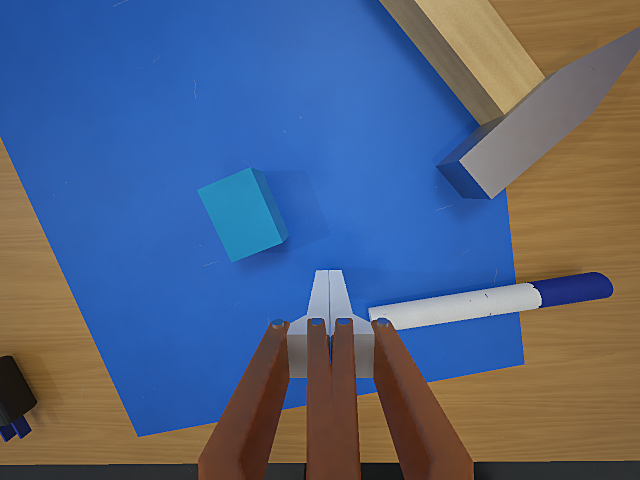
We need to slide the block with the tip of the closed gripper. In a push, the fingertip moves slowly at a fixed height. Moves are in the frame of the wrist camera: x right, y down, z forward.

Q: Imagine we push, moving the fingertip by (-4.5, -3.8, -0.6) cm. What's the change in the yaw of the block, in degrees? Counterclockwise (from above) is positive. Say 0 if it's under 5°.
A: 0

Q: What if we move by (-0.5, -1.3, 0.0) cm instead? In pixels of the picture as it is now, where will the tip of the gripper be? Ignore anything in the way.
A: (322, 263)

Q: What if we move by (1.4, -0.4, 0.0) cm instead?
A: (350, 277)
